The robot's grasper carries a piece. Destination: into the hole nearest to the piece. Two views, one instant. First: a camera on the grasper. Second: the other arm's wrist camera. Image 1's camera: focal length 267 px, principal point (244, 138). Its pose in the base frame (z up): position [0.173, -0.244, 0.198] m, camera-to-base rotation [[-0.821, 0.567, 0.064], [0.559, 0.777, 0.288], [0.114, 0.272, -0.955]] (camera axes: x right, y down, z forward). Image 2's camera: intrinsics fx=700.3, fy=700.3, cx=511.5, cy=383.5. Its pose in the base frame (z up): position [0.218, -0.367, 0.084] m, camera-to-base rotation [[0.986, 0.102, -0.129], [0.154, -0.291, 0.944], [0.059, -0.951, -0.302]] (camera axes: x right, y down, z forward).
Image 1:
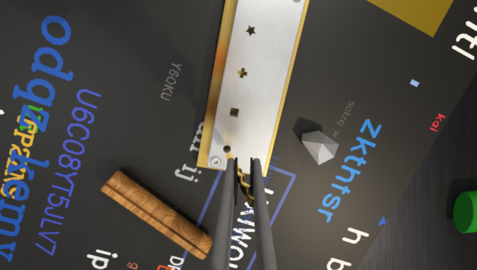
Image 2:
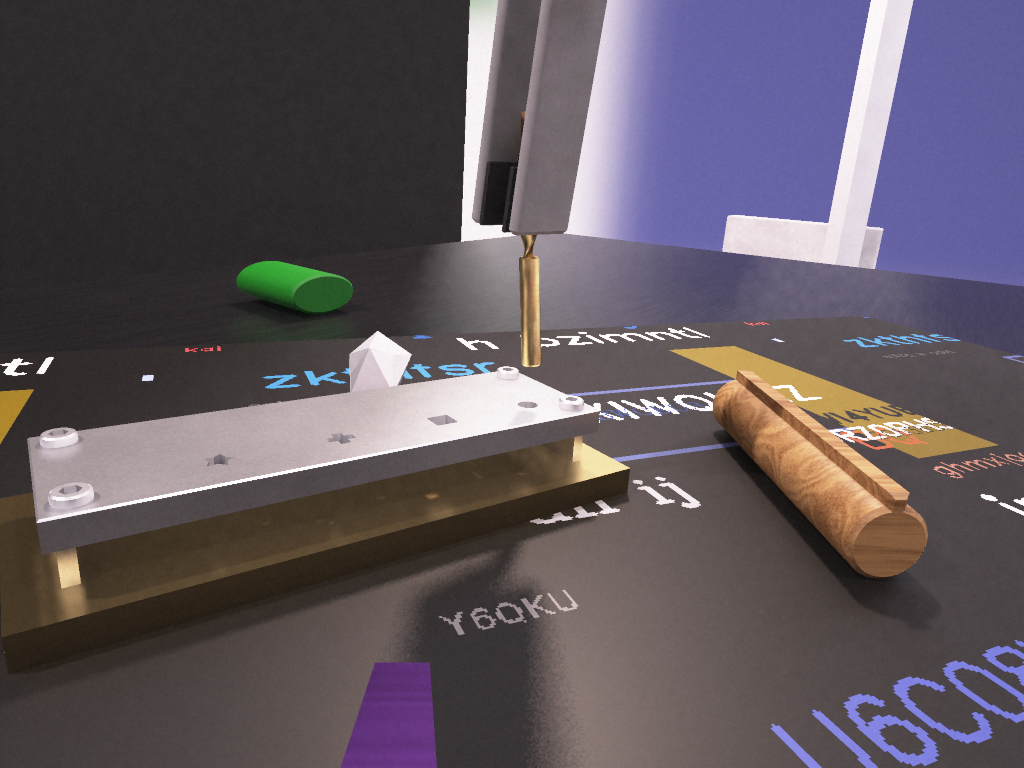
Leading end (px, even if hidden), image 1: (228, 155)
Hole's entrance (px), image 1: (227, 149)
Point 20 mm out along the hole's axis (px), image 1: (228, 159)
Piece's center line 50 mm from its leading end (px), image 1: (247, 189)
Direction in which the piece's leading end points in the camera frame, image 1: [-0.23, -0.26, 0.94]
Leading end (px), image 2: (531, 365)
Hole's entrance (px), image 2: (527, 404)
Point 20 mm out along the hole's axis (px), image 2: (532, 331)
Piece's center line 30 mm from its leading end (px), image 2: (528, 249)
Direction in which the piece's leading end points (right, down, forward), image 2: [0.03, 0.97, 0.23]
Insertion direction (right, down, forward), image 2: [-0.06, 0.95, 0.30]
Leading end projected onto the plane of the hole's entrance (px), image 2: (528, 403)
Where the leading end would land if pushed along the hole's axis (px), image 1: (228, 150)
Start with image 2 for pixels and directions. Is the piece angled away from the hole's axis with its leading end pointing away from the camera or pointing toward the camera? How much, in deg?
Toward, 4°
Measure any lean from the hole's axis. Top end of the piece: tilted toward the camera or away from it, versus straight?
Away
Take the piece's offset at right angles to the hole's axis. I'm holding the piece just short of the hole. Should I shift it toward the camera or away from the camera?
I should shift it toward the camera.
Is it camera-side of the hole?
No.
